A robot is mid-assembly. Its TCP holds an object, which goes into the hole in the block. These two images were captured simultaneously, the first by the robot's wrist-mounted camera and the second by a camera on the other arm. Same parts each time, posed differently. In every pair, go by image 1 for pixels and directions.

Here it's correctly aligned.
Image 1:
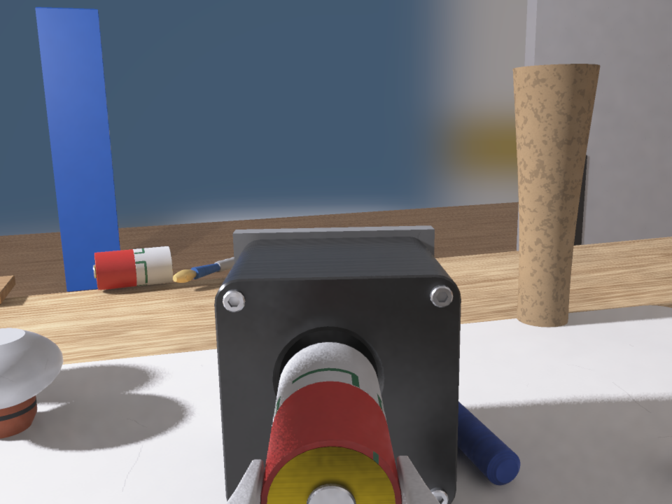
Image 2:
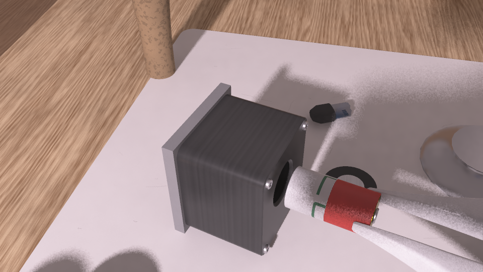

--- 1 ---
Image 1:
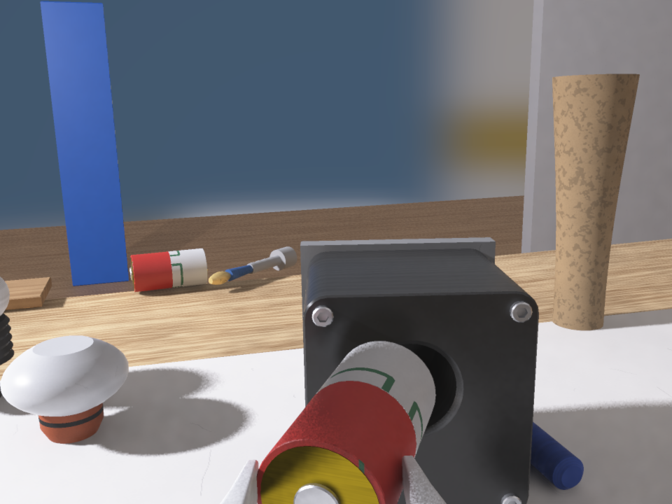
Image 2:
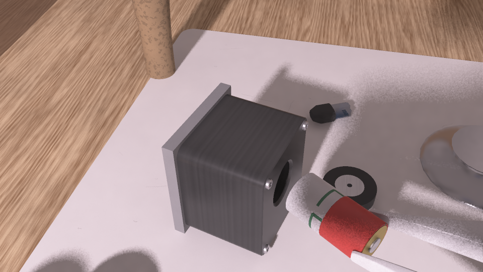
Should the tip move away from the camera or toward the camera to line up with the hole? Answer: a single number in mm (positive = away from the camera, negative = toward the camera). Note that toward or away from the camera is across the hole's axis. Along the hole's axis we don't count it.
9.4
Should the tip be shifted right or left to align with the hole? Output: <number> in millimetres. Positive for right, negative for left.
6.2
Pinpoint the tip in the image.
(385, 388)
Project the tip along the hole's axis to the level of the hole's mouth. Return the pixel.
(380, 366)
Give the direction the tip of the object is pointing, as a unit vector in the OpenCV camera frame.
[0.32, -0.22, 0.92]
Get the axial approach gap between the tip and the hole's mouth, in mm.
13.9 mm

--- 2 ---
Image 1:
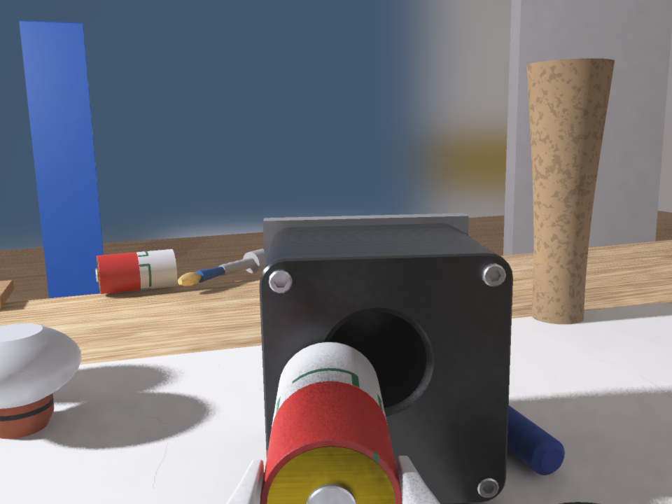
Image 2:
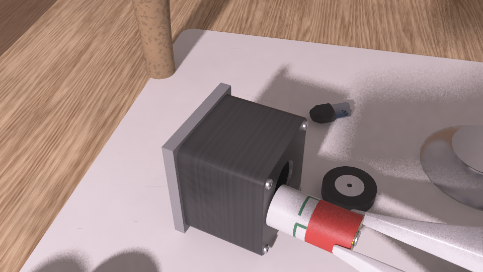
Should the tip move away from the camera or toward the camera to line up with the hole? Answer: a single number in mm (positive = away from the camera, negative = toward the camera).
-4.1
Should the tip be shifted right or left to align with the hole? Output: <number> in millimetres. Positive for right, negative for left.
13.5
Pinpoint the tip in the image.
(328, 388)
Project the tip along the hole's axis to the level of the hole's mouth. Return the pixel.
(328, 388)
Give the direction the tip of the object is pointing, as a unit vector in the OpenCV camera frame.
[-0.02, -0.21, 0.98]
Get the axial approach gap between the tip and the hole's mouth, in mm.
0.6 mm

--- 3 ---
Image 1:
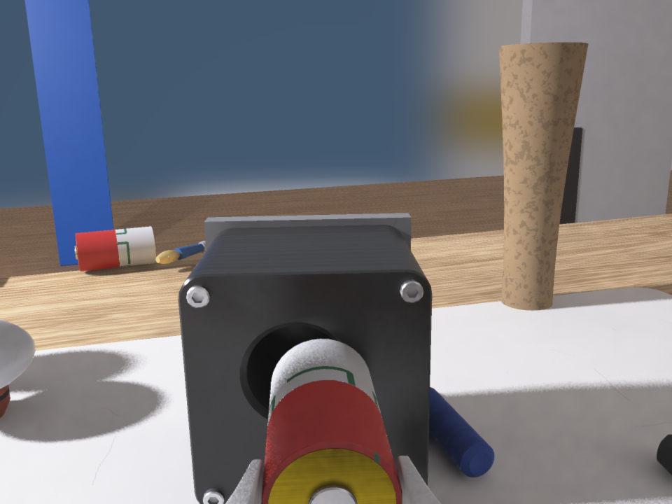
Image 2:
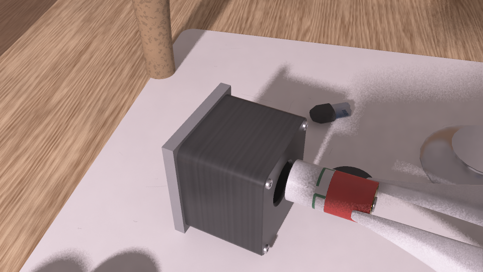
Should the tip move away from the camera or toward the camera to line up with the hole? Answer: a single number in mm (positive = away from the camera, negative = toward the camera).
-1.0
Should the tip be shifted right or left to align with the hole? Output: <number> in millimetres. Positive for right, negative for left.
-6.5
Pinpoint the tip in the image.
(321, 385)
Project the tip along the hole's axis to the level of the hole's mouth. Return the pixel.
(321, 379)
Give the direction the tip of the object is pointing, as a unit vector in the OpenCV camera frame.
[-0.06, -0.23, 0.97]
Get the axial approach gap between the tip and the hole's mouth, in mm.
3.1 mm

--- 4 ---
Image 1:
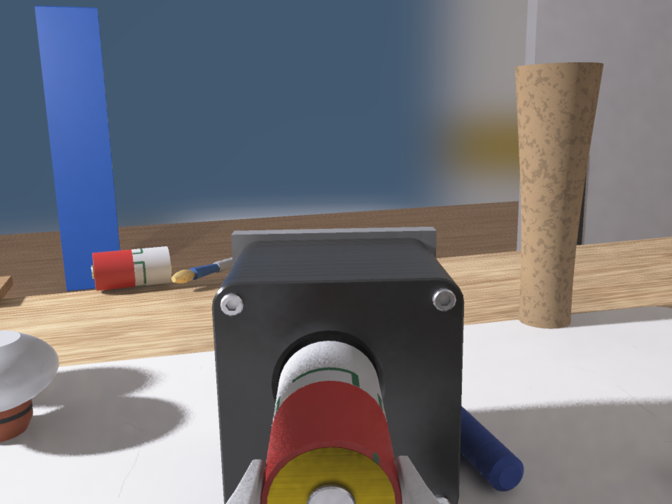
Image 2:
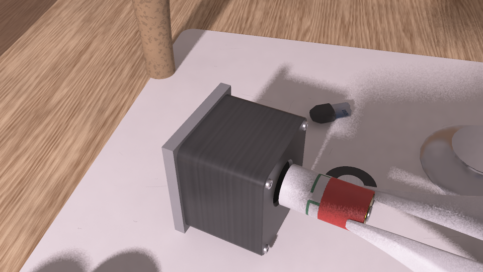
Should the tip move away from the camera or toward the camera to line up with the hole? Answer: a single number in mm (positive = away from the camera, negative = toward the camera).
0.2
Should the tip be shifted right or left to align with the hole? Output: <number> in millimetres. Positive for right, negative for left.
0.0
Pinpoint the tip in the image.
(328, 387)
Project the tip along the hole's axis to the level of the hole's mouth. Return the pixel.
(328, 383)
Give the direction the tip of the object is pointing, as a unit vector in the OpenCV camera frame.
[-0.02, -0.22, 0.98]
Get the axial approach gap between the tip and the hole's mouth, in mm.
2.3 mm
